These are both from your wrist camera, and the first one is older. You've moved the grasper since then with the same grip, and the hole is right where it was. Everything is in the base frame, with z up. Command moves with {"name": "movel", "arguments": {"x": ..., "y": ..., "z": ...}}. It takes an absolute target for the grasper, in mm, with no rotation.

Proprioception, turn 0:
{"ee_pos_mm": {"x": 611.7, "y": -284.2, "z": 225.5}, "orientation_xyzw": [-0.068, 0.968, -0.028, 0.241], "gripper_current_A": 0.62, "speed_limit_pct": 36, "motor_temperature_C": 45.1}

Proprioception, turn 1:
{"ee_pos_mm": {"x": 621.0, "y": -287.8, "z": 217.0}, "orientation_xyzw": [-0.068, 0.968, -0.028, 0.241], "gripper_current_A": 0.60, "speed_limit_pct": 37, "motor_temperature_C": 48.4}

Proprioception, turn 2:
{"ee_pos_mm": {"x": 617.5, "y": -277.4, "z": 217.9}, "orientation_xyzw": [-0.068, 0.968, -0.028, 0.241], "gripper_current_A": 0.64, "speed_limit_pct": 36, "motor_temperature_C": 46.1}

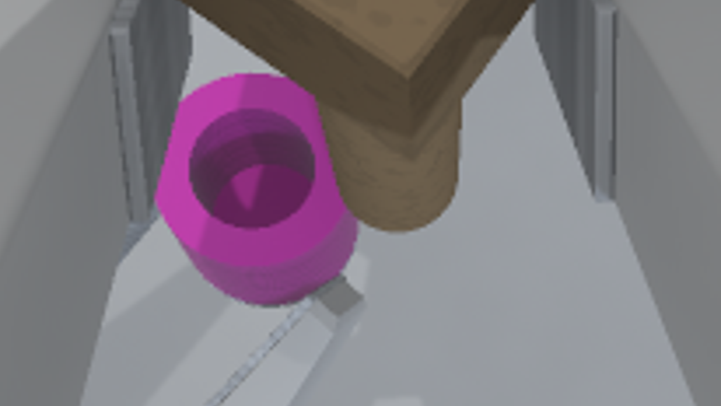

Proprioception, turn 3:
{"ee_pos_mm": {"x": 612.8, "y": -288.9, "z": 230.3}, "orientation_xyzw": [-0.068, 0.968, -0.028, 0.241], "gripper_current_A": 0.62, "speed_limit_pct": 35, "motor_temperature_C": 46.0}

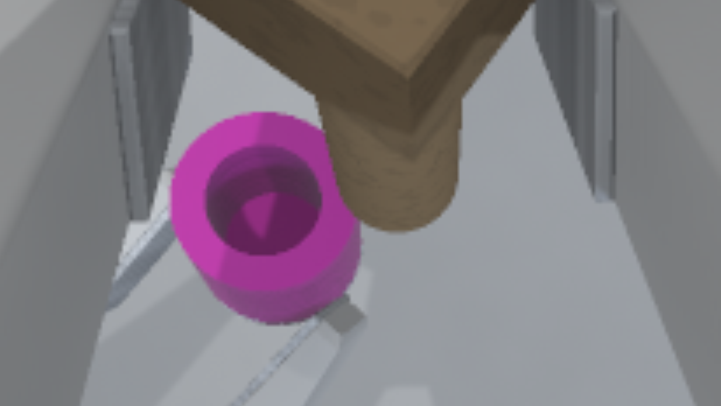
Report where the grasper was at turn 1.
{"x": 621.0, "y": -287.8, "z": 217.0}

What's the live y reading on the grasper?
-288.9
